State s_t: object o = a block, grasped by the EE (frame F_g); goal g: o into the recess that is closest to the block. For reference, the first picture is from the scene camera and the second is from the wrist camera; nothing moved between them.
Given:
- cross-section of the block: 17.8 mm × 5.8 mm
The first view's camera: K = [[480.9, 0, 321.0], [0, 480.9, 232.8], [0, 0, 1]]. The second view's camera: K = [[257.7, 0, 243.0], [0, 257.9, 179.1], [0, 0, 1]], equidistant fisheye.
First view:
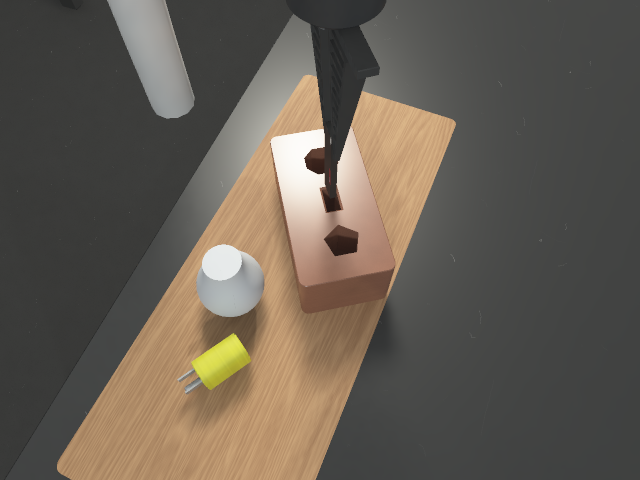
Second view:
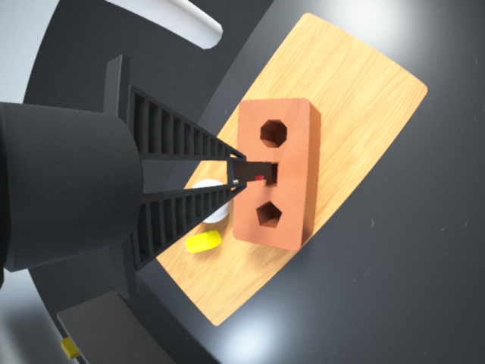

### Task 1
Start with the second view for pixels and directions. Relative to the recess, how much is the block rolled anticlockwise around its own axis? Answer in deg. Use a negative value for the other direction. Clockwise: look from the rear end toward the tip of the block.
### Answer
4
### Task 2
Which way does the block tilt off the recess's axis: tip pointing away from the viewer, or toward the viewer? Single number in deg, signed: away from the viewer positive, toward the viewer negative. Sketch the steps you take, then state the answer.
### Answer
Tip at (269, 170)
50 mm back along its center line: (248, 171)
If it were straight, that would be at (248, 171)
The difference has a component of 0.0 px away from the viewer
At about 1.01 px/mm, that's 0.0 / 1.01 = 0.0 mm
Its rear end leans asin(0.0 / 50) = 0° that way
=> 0
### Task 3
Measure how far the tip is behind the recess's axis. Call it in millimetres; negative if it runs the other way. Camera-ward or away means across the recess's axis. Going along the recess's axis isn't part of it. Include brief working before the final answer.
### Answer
The second view: tip at (269, 170), recess at (271, 174)
The first view: tip at (330, 190), recess at (331, 198)
Let g be the gap along the axis, d the offset away from the second view's camera, and s the offset downward in the second view
s ≈ -4.9 mm
In the second view it looks 1.8 mm out along the axis: 0.36 g + 0.93 d + 0.02 s = 1.8
In the first view it looks 7.7 mm out along the axis: 0.55 g - 0.31 d - 0.78 s = 7.7
Solving: g = 6.7 mm, d = -0.6 mm
=> -0.6
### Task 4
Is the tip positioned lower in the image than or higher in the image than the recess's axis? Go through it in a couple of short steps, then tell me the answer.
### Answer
Tip at (269, 170), recess at (271, 174)
Gap along the axis ≈ 6.9 mm
Pushed straight in, it lands at (271, 170)
Its miss has a component of 4.5 px toward the top of the picture
Scale that way ≈ 0.92 px/mm
Offset = 4.5 / 0.92 = 4.9 mm
=> Higher
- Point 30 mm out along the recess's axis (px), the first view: (331, 179)
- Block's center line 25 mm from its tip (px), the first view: (330, 173)
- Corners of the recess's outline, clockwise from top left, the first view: (321, 188), (335, 186), (341, 208), (327, 211)
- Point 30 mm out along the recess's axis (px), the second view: (260, 175)
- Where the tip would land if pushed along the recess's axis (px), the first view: (330, 194)
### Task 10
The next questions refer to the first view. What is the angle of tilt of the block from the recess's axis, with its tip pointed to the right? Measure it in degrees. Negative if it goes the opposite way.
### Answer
0
